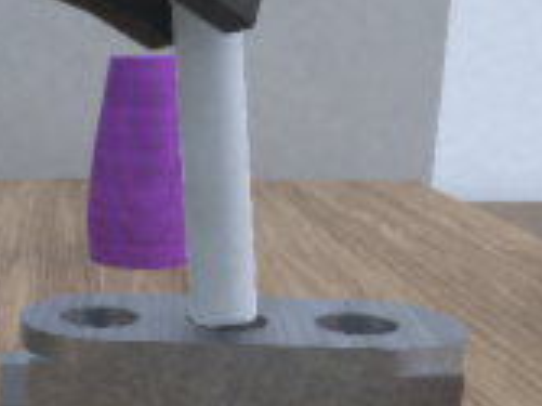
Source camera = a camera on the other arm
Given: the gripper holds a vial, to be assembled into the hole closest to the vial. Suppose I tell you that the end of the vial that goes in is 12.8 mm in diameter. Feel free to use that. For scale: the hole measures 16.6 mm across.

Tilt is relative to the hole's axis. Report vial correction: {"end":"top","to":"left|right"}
{"end":"top","to":"right"}
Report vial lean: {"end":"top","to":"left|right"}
{"end":"top","to":"left"}
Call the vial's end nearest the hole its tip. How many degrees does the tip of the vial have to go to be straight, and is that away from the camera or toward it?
7°, away from the camera
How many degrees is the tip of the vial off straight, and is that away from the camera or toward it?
7°, toward the camera
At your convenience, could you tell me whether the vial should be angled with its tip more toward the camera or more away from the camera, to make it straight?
Away
